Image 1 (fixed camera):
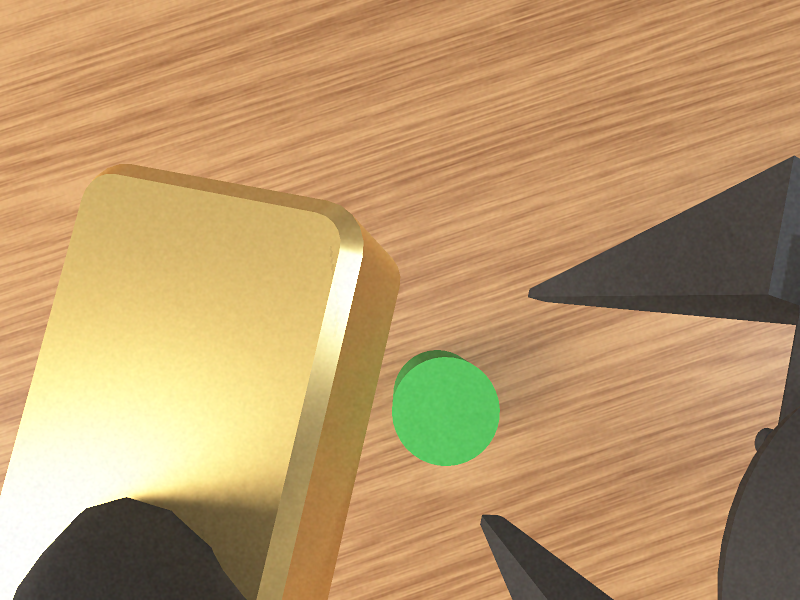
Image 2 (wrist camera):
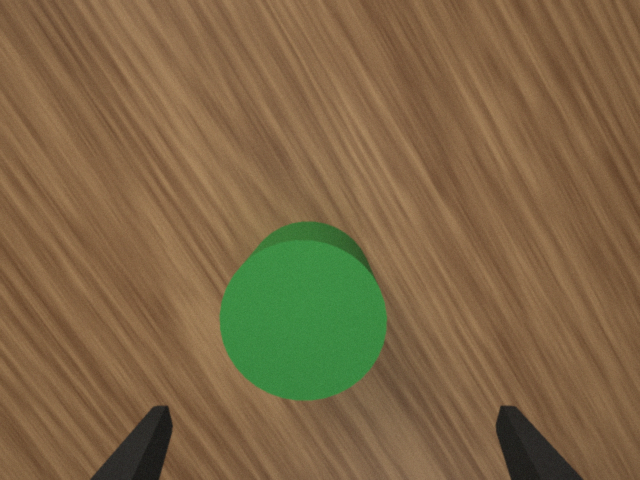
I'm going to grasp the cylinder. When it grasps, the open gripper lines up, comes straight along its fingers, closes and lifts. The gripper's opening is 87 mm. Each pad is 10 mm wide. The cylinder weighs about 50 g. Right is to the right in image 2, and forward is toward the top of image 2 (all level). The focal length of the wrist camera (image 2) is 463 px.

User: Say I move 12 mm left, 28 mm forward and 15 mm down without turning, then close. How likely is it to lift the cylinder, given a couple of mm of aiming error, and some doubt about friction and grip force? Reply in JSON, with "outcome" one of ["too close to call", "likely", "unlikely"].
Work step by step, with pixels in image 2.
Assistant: Open fingertips: (143, 299) and (444, 298)
Their height above the table: 23 mm
Way in: clear.
The fingers overlap it by 19 mm from their tips.
Width at the pads: 42 mm
Once gripped, the pads press on it head-on.
Weight: about 50 g
Center of mass: (306, 300)
The pads can hold that.
Answer: {"outcome": "likely"}

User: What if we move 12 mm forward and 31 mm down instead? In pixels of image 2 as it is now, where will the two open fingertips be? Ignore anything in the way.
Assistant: (199, 331) and (465, 330)

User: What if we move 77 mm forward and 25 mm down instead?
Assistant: (184, 127) and (483, 125)
